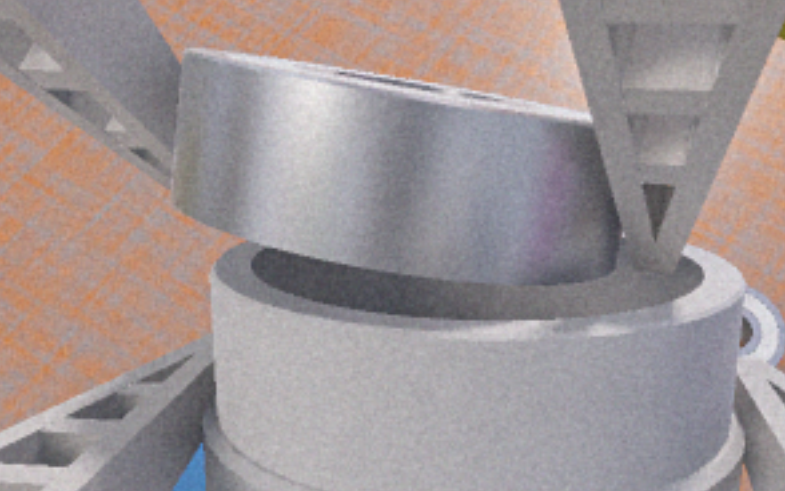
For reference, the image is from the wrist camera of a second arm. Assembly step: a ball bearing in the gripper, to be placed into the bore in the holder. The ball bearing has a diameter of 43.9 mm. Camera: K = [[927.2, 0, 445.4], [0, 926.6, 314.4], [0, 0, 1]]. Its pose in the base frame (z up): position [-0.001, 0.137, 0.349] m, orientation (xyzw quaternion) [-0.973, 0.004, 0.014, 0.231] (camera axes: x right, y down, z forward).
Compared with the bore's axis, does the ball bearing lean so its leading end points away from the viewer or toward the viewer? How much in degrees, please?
0°

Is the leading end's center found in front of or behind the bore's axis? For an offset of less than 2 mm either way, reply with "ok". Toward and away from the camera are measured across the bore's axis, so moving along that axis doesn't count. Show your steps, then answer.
Leading end at (397,223), bore at (476,259)
Gap along the axis ≈ 3.4 mm
Pushed straight in, it lands at (397,256)
Its miss has a component of 1.1 px away from the viewer
Scale that way ≈ 2.12 px/mm
Offset = 1.1 / 2.12 = 0.5 mm
=> ok

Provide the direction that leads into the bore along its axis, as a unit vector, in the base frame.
[-0.04, -0.74, -0.68]

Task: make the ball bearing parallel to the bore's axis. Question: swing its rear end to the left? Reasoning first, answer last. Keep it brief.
Leading end at (397,223)
10 mm back along its center line: (413,123)
If it were straight, that would be at (397,121)
The difference has a component of 15.3 px to the right
At about 10.29 px/mm, that's 15.3 / 10.29 = 1.5 mm
Its rear end leans asin(1.5 / 10) = 9° that way, so its leading end points to the left
=> Yes

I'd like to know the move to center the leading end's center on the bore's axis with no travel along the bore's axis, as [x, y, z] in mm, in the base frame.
[7.9, -0.4, 0.0]

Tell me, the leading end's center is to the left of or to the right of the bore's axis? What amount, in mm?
7.9 mm left

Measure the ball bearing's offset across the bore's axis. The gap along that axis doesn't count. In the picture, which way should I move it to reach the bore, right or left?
right

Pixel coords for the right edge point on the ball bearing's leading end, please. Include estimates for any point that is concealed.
(611,258)

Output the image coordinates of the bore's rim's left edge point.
(254,255)

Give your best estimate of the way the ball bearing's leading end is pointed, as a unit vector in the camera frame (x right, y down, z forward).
[-0.17, 0.95, 0.26]

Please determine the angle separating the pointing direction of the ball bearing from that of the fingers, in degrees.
52
